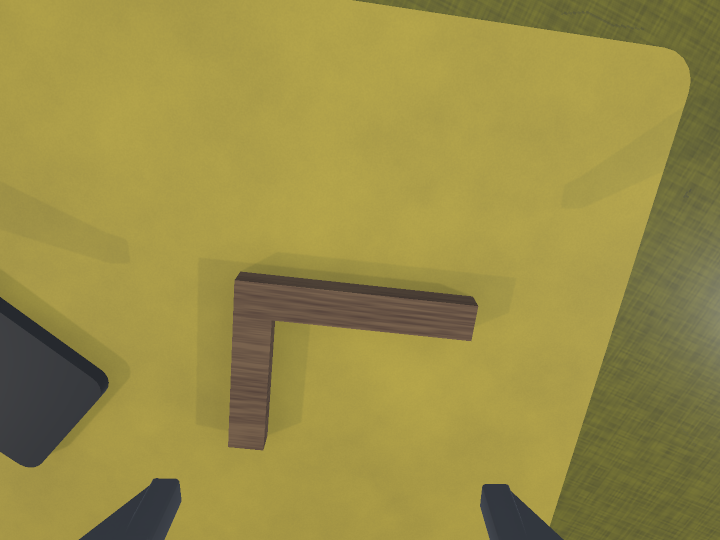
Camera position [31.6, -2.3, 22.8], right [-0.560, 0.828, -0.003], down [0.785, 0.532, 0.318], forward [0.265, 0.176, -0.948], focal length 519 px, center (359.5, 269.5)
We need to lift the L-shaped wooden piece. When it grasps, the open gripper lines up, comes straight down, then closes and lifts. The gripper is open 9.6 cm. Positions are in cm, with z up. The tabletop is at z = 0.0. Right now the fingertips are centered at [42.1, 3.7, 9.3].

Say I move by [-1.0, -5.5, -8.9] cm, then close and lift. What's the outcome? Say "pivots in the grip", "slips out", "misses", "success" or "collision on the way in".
collision on the way in
